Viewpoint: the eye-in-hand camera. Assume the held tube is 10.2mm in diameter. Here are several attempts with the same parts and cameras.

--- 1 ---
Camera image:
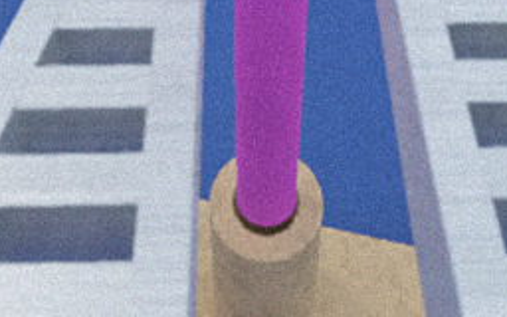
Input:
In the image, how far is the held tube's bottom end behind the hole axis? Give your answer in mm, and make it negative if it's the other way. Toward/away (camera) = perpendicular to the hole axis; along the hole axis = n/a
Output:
0
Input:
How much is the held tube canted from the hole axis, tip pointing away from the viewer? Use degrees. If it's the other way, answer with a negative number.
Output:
0
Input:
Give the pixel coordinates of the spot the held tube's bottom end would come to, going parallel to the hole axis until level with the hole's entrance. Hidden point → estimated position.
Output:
(266, 201)

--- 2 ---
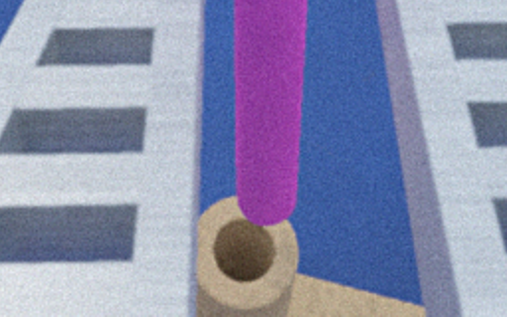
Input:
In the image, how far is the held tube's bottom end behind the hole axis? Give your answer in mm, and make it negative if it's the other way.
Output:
1
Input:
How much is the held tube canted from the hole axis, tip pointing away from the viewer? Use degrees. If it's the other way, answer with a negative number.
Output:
2
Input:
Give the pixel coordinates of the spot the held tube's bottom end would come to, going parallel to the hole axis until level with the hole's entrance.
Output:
(259, 243)

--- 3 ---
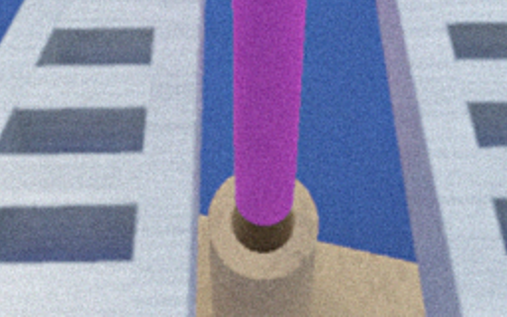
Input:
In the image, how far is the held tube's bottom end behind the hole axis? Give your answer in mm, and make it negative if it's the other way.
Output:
0
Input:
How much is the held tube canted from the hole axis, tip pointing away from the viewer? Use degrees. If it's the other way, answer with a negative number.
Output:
0
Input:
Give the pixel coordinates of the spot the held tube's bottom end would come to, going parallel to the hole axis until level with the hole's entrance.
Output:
(263, 220)

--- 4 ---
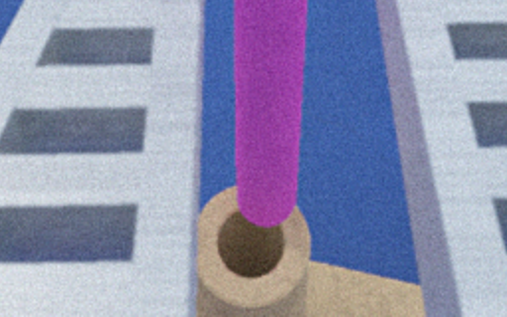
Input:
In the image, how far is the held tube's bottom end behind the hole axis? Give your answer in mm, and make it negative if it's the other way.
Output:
7
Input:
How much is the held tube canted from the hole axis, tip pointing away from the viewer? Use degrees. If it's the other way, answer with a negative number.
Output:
0
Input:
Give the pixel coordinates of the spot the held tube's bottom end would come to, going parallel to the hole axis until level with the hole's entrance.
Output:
(266, 196)

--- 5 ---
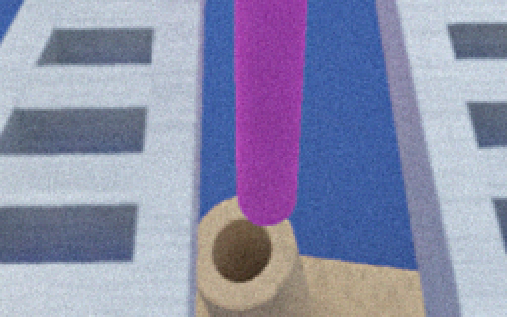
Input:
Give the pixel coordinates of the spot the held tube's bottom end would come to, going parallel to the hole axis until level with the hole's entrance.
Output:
(279, 241)
